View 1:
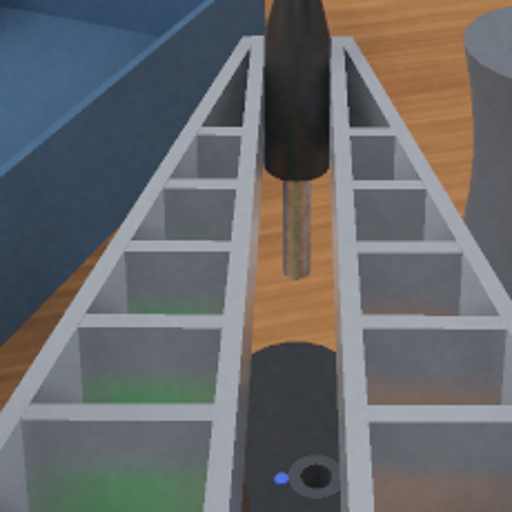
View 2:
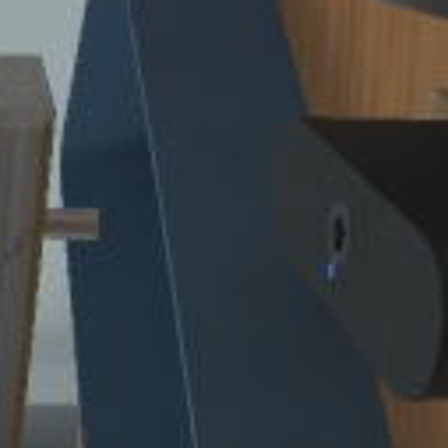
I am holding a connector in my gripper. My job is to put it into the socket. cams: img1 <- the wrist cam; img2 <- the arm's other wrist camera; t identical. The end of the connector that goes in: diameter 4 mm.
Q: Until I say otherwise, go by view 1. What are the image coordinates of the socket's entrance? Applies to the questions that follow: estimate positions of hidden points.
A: [316, 476]
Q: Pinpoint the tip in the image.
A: [296, 274]
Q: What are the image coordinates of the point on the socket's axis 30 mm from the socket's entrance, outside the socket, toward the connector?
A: [318, 304]
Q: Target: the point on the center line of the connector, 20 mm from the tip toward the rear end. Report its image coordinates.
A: [297, 151]
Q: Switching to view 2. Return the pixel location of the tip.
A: [100, 224]
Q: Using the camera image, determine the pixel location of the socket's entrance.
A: [339, 233]
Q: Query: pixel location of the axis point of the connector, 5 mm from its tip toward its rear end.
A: [61, 223]
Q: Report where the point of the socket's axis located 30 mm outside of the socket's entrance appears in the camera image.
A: [108, 231]
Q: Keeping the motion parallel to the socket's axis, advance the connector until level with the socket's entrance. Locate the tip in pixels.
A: [318, 227]
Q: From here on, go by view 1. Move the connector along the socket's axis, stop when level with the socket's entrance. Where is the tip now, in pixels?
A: [296, 439]
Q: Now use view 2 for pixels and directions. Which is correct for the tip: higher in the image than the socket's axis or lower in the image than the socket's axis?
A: Higher
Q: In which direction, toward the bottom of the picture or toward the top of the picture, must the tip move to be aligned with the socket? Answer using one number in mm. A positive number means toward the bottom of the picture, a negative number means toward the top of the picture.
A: 0.8
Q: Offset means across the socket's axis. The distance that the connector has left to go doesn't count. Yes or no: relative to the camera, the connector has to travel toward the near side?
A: Yes
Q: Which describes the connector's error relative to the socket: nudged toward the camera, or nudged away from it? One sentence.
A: It's nudged away from the camera.
